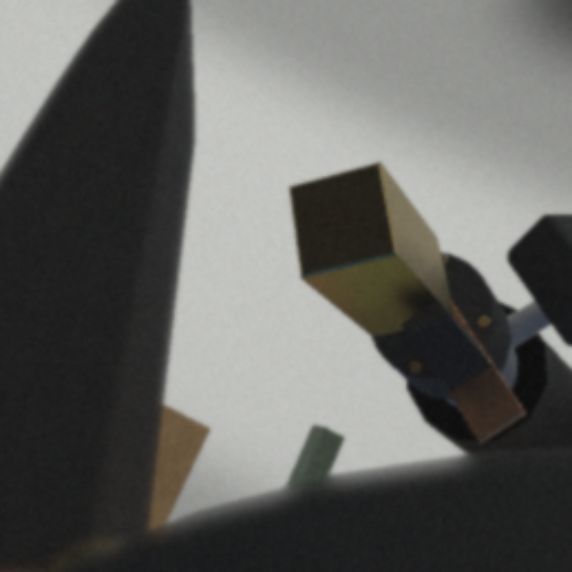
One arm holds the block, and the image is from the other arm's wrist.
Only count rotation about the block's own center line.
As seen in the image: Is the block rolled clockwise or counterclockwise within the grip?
Clockwise
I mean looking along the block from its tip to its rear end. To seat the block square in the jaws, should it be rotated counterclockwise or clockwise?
Counterclockwise
